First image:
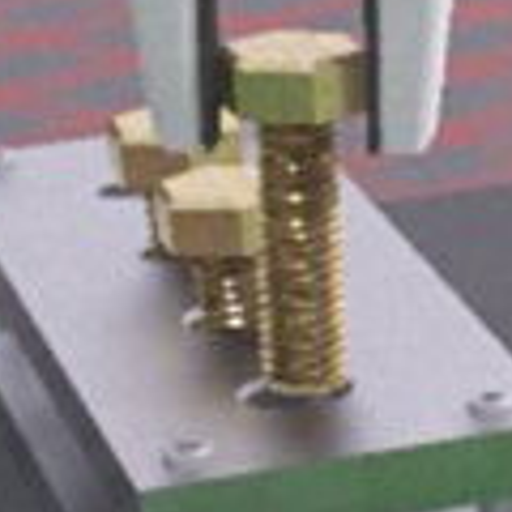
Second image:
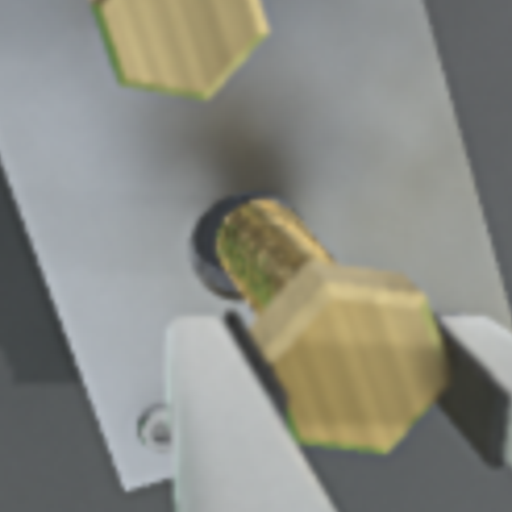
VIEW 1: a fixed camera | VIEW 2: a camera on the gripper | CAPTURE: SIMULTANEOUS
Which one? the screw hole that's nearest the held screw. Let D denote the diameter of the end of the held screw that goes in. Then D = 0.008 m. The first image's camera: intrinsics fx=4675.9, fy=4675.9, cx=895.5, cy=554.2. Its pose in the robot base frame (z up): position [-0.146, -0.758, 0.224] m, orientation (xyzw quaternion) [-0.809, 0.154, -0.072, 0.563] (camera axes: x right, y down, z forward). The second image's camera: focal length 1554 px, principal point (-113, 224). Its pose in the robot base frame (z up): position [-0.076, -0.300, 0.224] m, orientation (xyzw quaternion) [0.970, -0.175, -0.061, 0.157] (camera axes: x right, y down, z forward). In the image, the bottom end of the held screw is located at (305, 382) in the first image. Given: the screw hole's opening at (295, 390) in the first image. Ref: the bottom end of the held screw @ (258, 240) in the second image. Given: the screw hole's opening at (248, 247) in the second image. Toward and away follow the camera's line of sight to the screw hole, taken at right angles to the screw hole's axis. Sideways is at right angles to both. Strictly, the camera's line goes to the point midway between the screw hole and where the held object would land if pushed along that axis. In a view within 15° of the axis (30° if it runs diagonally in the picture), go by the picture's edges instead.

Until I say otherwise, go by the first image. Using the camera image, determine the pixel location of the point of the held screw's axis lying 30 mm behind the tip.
(293, 63)
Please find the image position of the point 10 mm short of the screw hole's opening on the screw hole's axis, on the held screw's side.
(284, 286)
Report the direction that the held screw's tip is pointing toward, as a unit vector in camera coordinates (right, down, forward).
[-0.01, 0.94, 0.33]
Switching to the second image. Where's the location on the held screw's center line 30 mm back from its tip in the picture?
(353, 365)
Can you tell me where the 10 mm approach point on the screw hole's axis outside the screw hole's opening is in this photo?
(266, 287)
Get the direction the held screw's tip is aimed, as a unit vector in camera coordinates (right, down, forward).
[0.00, -0.29, 0.96]
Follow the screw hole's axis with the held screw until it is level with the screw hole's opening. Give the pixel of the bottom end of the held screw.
(258, 238)
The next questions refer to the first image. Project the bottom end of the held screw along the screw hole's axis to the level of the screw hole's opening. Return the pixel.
(305, 387)
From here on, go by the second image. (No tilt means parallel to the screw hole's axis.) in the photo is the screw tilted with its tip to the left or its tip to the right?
left
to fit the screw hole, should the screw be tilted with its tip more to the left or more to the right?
right
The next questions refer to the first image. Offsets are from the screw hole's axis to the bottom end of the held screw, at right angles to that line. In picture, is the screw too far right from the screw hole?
Yes
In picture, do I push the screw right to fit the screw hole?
No
